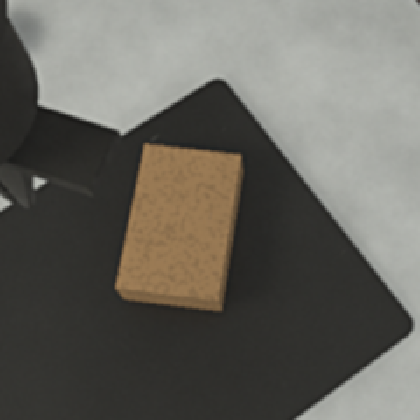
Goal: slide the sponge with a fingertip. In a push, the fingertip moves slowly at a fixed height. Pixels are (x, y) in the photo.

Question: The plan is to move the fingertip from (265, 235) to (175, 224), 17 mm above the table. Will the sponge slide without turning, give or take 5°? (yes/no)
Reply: yes
